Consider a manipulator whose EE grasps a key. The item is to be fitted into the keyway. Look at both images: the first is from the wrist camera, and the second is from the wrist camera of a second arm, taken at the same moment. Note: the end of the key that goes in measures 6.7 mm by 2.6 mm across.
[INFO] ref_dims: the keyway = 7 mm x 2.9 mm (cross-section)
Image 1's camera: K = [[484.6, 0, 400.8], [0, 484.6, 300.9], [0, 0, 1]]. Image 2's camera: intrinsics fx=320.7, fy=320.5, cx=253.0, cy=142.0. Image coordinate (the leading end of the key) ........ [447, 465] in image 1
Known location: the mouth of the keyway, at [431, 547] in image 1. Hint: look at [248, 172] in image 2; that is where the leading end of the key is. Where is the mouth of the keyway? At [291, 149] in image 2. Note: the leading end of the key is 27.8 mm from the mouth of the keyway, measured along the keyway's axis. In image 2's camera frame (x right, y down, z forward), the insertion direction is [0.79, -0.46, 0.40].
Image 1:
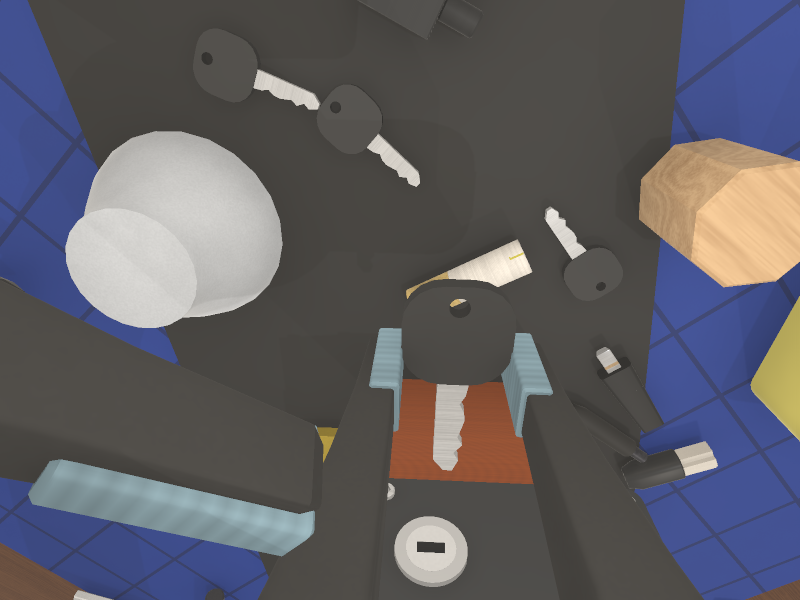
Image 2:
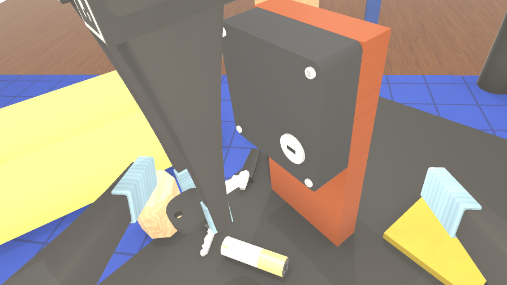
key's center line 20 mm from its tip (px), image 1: [452, 393]
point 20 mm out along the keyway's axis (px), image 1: [434, 490]
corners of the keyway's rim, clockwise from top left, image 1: [417, 541], [444, 542], [445, 553], [416, 552]
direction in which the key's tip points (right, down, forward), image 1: [-0.02, 0.90, 0.44]
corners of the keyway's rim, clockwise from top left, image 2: [286, 144], [295, 150], [295, 154], [286, 148]
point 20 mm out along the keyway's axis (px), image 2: [262, 167]
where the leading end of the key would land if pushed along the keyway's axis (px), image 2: [287, 147]
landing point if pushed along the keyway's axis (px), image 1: [441, 547]
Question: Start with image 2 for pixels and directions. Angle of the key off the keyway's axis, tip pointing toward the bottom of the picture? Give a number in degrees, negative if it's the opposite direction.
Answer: 0
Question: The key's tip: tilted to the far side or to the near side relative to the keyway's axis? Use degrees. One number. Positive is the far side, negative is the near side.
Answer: -1
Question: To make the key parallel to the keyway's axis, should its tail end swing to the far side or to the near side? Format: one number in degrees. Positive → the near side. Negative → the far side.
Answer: 1
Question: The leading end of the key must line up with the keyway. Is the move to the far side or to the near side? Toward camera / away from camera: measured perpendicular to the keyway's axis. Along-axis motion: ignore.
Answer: near side
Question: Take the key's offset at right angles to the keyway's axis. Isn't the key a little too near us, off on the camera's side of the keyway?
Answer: No
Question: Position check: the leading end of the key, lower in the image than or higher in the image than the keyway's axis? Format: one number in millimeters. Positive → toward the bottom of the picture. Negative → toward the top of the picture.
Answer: -2
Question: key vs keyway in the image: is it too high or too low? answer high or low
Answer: high
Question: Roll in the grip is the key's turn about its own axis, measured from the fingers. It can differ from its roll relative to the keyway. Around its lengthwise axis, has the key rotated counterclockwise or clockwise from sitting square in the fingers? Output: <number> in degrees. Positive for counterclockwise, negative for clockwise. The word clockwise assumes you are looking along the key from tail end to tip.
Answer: 0
